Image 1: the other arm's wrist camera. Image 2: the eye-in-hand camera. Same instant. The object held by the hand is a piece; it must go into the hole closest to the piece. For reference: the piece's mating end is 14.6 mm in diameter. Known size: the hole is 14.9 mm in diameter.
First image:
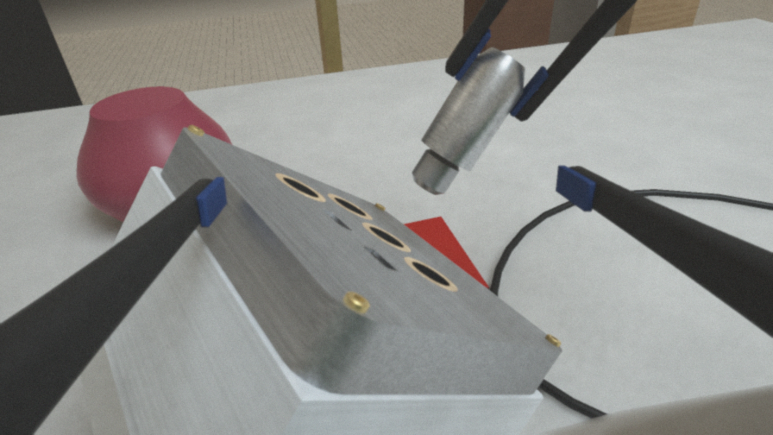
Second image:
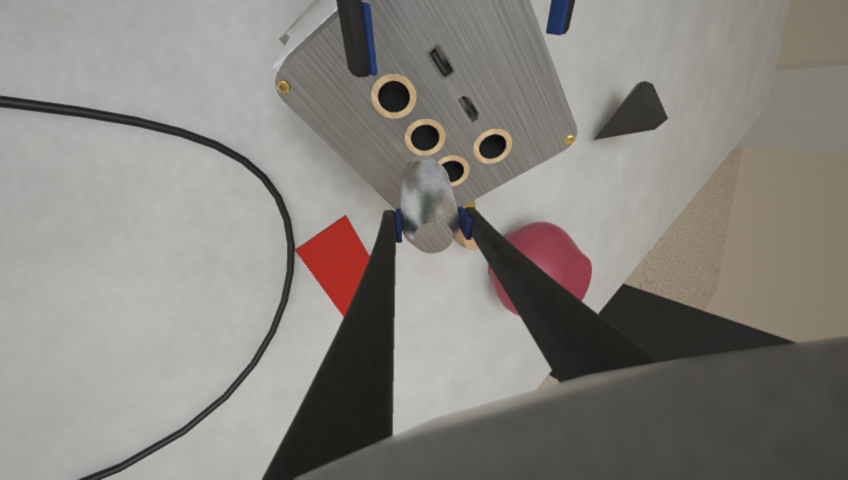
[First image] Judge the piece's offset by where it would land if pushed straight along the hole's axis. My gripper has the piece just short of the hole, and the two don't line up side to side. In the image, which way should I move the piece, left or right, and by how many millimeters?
Left, 3 mm
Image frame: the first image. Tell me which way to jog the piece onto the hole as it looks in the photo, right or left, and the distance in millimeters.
Left, 3 millimeters
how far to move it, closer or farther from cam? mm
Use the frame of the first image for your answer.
closer, 3 mm
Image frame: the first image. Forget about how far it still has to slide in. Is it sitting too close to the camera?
No
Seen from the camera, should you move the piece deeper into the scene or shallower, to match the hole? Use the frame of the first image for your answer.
Shallower
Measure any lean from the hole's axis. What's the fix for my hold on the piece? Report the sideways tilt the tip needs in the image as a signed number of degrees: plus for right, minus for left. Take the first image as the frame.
2.1°
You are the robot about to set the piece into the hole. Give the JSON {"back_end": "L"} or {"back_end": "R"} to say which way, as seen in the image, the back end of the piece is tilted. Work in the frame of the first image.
{"back_end": "R"}
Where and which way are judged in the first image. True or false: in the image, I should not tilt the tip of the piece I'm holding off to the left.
True
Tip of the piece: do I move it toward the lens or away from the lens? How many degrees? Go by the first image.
Toward the lens, 6.9°
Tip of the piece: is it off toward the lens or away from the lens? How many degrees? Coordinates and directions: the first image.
Away from the lens, 6.9°
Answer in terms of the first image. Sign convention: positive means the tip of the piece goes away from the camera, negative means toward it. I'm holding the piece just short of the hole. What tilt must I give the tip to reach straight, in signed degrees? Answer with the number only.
-6.9
